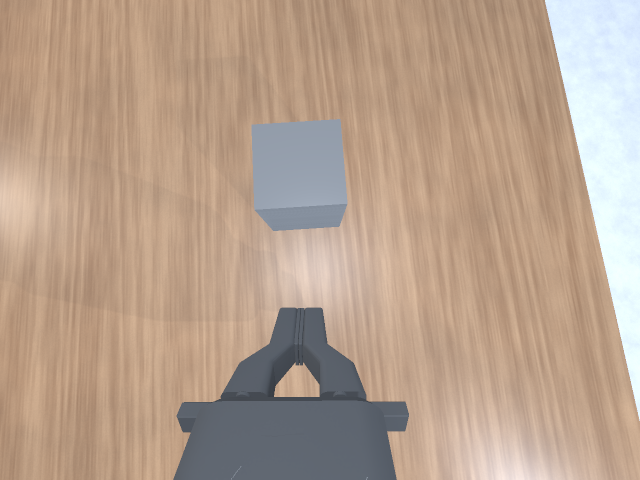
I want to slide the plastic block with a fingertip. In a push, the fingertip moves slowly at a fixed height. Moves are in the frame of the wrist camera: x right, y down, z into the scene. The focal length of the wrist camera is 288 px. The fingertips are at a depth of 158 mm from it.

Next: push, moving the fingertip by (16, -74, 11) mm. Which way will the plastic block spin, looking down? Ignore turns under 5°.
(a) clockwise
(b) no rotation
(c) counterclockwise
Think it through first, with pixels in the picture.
The push goes from (301, 318) to (330, 186).
In the picture, it goes mostly up.
The center of mass is at (302, 183). Projected to the push's height, it's at (303, 191).
The push's line passes right of the center of mass.
Pushing up, right of the center of mass, turns it counterclockwise.
Answer: c
